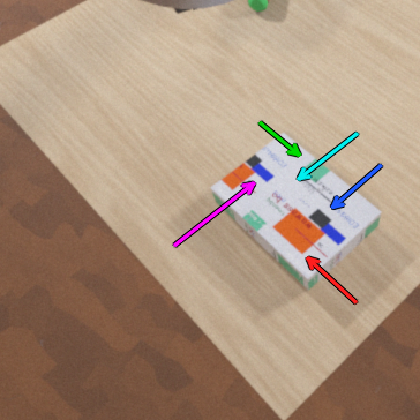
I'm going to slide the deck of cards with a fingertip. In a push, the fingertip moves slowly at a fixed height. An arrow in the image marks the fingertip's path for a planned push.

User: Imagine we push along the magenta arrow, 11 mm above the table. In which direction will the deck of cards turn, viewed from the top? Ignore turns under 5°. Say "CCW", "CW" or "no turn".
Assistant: CW

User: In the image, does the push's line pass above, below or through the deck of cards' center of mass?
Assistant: Above it

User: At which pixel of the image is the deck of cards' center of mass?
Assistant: [295, 207]

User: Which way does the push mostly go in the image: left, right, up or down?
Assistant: right
